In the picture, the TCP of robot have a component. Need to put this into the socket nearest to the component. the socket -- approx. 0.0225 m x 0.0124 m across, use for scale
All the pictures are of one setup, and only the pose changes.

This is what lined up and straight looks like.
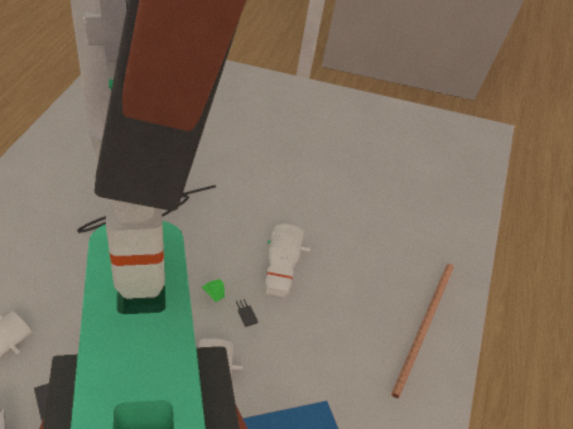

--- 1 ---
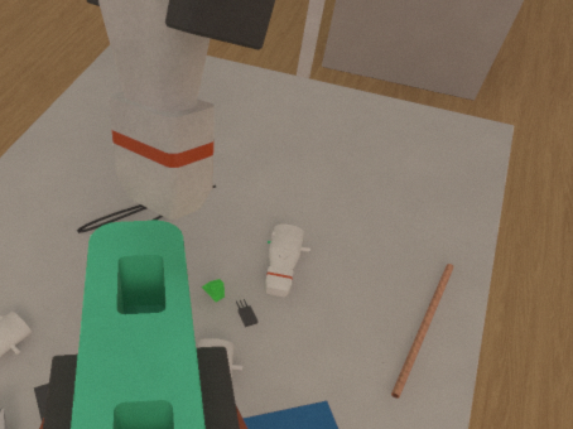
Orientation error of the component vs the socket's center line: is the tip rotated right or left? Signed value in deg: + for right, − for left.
0

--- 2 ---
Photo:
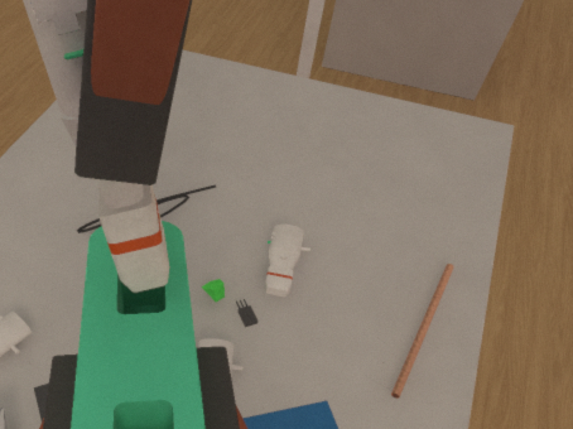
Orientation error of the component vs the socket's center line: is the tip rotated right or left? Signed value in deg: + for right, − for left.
+10

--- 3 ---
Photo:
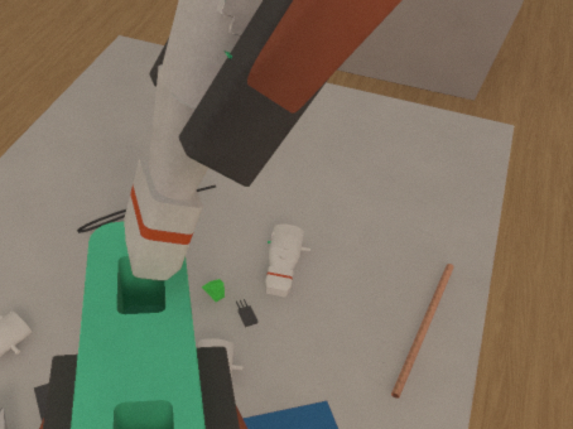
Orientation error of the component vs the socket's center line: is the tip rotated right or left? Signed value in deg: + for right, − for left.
-17

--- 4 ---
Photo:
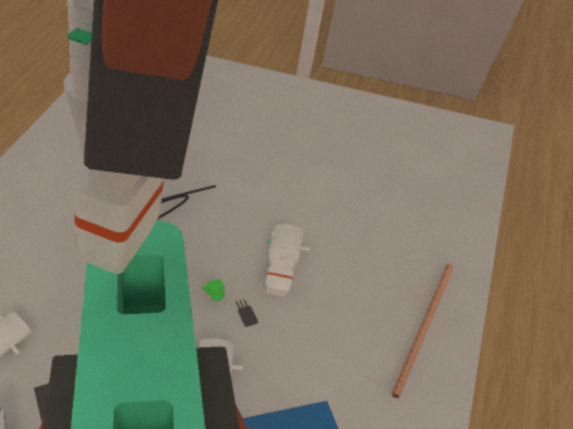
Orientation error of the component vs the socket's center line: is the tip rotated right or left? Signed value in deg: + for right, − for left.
-7

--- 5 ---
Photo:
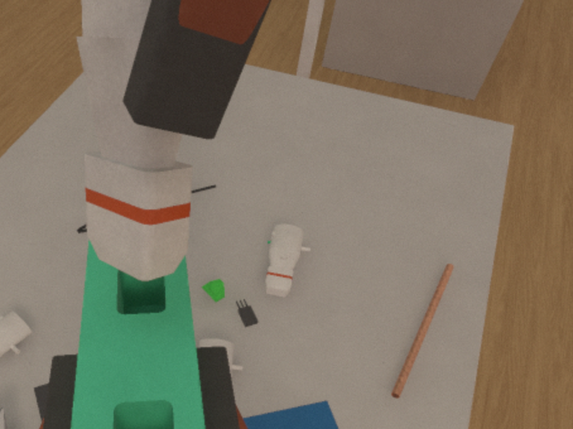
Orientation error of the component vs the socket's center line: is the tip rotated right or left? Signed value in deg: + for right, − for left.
-6
